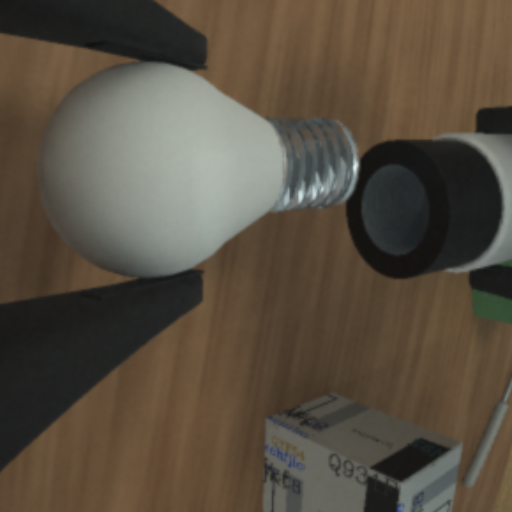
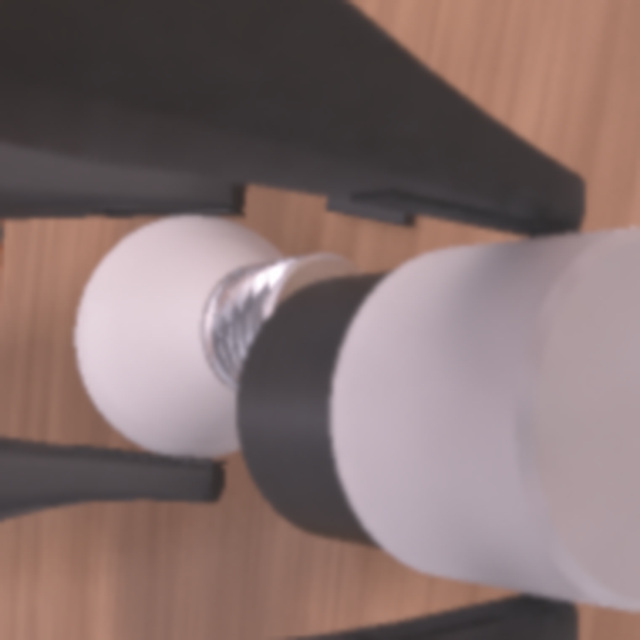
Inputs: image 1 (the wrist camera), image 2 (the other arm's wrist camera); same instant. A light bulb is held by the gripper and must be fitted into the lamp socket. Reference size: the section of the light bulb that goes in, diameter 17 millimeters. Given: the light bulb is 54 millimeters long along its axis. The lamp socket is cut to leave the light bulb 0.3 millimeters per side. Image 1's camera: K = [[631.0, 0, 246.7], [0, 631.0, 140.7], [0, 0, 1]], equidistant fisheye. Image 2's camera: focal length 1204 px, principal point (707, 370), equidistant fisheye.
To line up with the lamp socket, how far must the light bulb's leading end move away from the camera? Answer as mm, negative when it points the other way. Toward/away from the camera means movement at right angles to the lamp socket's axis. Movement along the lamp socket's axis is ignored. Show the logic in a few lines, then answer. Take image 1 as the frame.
Image 1: leading end at (331, 163), lamp socket at (393, 210)
Image 2: leading end at (329, 325), lamp socket at (348, 408)
Let g be the gap along the axis, d the offset away from image 1's camera, and s the offset downward in image 1
s ≈ -9.7 mm
In image 1 it looks 10.6 mm out along the axis: 0.67 g + 0.74 d + 0.04 s = 10.6
In image 2 it looks 2.6 mm out along the axis: 0.57 g - 0.81 d + 0.08 s = 2.6
Solving: g = 11.8 mm, d = 4.1 mm
Answer: -4.1

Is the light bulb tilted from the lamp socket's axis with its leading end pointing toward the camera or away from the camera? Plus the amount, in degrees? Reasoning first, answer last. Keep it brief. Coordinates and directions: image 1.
If it were straight, the light bulb would be seen about 47° from end-on
It's seen about 50° from end-on
Its tail end leans 50 - 47 = 3° away from the camera, so its leading end points toward the camera
Answer: 3° toward

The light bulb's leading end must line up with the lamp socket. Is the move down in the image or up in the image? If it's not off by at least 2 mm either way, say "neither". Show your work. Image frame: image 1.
Leading end at (331, 163), lamp socket at (393, 210)
Gap along the axis ≈ 11.8 mm
Pushed straight in, it lands at (375, 161)
Its miss has a component of 49.5 px up in the image
Scale that way ≈ 5.1 px/mm
Offset = 49.5 / 5.1 = 9.7 mm
Answer: down
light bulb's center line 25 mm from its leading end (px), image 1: (213, 167)
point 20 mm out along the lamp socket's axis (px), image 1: (316, 218)
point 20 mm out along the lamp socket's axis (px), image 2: (251, 404)
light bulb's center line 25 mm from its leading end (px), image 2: (232, 333)
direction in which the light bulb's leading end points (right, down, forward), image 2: [0.75, -0.01, -0.66]
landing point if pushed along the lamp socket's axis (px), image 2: (392, 322)

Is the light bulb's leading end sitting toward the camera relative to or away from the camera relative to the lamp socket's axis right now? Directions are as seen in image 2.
away

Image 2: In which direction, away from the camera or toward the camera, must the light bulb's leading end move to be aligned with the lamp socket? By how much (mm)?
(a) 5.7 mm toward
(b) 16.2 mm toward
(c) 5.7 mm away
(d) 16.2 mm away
a
